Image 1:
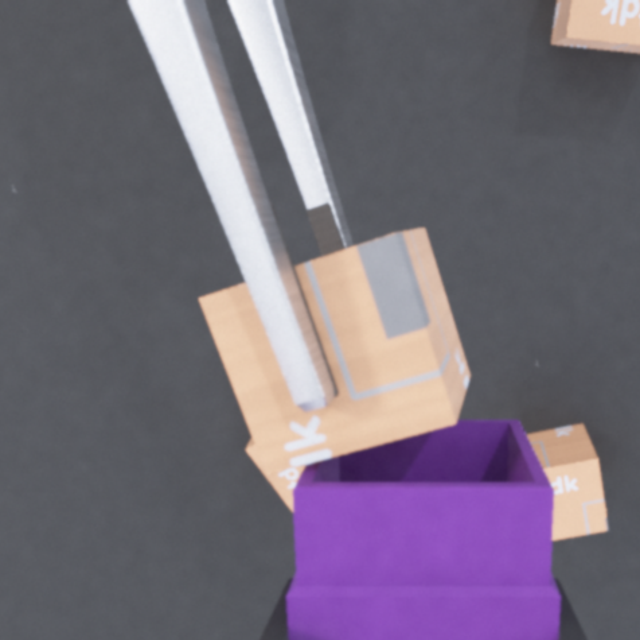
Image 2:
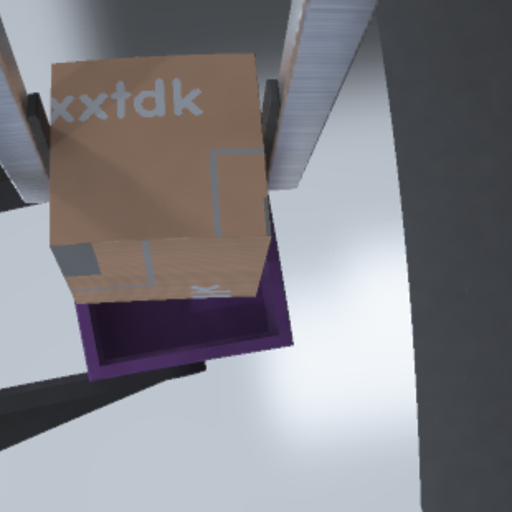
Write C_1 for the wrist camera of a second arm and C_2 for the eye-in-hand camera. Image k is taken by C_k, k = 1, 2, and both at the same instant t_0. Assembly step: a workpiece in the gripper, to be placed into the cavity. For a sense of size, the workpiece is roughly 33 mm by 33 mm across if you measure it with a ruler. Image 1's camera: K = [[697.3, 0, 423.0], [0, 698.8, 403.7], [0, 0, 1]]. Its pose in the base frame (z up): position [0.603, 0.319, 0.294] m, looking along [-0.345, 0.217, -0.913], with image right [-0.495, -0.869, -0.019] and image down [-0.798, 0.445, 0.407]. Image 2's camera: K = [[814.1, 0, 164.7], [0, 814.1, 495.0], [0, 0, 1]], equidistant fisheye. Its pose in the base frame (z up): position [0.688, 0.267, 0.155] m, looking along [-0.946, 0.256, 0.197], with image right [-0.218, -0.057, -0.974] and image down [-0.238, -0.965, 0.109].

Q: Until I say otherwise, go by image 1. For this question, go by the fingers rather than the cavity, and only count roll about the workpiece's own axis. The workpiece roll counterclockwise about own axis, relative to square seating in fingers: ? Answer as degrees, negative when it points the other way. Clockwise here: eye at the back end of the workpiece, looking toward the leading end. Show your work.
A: Across its leading end, its midline runs from (297, 443) to (464, 397)
Square in the fingers, that would run from (297, 443) to (464, 396)
So it's rolled about 0°
Answer: 0
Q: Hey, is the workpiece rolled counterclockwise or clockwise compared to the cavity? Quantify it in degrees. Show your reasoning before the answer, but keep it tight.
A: Across its leading end, its midline runs from (297, 443) to (464, 397)
Matched to the cavity, that would run from (294, 446) to (464, 394)
So it's rolled about 8° clockwise
Answer: Clockwise, 8°
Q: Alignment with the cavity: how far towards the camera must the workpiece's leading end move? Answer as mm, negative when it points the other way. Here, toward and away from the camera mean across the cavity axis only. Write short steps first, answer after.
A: Leading end at (378, 420), cavity at (423, 448)
Gap along the axis ≈ 5.5 mm
Pushed straight in, it lands at (379, 449)
Its miss has a component of 0.9 px towards the camera
Scale that way ≈ 1.64 px/mm
Offset = 0.9 / 1.64 = 0.5 mm
Answer: -0.5
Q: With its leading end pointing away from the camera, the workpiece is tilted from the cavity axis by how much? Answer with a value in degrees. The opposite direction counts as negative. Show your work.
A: If it were straight, the workpiece would be seen about 75° from end-on
It's seen about 77° from end-on
Its back end leans 77 - 75 = 2° away from the camera, so its leading end points towards the camera
Answer: -2
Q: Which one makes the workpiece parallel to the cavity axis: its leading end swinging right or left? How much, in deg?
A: Left, 18°
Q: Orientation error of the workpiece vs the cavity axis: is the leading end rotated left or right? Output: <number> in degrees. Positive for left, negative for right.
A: -18
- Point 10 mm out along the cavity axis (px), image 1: (423, 396)
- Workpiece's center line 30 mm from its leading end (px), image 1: (324, 261)
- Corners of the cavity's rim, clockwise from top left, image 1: (338, 422), (509, 422), (535, 482), (311, 482)
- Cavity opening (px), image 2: (173, 260)
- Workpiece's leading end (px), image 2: (162, 217)
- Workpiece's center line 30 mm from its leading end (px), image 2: (156, 143)
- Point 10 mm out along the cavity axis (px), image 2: (175, 257)
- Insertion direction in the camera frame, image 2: [-0.01, -0.24, 0.97]
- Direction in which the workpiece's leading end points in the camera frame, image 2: [0.03, 0.06, 1.00]
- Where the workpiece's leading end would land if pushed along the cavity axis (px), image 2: (162, 220)
